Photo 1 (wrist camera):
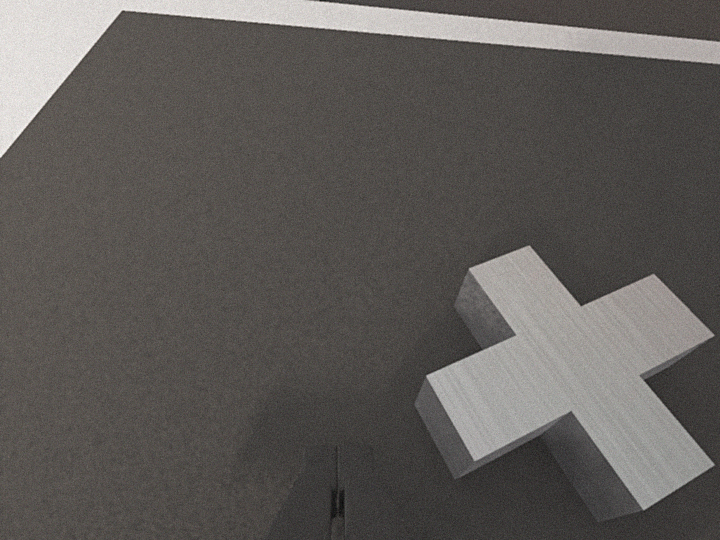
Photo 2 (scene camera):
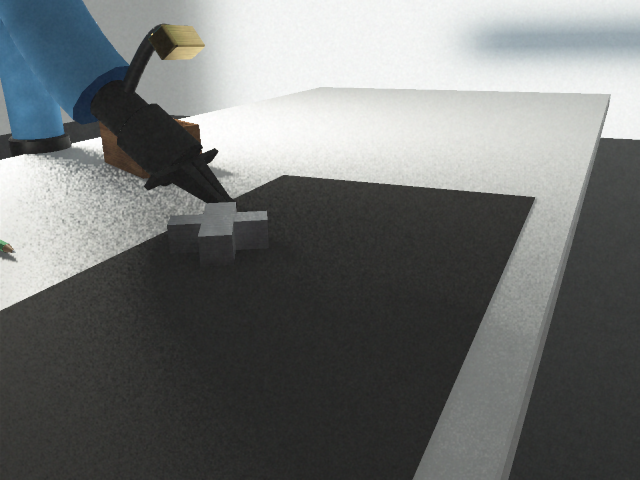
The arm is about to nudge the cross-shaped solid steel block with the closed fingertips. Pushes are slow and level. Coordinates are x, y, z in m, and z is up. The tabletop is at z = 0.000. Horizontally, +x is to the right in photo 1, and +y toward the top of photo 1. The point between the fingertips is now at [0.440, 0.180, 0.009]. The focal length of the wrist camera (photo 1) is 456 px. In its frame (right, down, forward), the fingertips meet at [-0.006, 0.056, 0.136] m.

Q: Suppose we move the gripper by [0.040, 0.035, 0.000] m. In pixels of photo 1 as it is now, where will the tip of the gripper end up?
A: [458, 353]

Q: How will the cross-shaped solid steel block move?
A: It slides, and turns clockwise by about 15° (seen from above).
